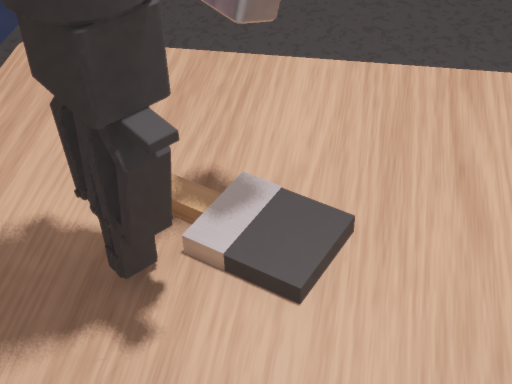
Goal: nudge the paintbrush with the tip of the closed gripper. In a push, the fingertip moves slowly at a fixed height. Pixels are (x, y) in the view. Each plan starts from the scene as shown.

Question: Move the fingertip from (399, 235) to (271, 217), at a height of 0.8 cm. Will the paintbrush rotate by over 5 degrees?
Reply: No

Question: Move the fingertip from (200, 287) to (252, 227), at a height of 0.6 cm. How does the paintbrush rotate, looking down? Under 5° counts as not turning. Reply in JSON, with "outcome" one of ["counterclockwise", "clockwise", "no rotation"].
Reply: {"outcome": "counterclockwise"}

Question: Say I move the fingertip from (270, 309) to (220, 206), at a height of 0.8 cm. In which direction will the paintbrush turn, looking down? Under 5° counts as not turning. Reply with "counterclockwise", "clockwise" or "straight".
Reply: counterclockwise

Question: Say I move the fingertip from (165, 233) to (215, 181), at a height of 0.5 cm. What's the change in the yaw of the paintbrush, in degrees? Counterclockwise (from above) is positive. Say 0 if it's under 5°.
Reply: -31

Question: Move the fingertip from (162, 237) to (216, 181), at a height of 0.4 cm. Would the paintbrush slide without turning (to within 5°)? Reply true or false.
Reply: false

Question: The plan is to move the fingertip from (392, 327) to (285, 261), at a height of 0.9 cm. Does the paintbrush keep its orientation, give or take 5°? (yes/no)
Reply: yes

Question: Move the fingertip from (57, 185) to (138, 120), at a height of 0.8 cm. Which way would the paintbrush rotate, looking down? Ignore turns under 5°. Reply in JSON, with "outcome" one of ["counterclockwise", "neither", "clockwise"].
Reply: {"outcome": "clockwise"}

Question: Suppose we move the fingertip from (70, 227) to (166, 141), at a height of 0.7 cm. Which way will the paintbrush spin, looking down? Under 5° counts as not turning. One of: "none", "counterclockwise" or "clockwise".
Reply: clockwise

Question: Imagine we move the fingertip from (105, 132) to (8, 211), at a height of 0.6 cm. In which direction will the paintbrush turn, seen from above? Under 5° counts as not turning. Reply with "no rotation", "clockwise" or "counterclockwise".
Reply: counterclockwise

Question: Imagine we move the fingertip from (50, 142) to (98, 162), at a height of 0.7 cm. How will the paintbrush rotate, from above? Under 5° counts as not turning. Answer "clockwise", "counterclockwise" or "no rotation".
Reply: no rotation

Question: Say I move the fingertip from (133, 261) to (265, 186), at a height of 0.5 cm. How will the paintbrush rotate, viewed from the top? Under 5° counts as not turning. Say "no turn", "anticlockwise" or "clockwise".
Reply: clockwise
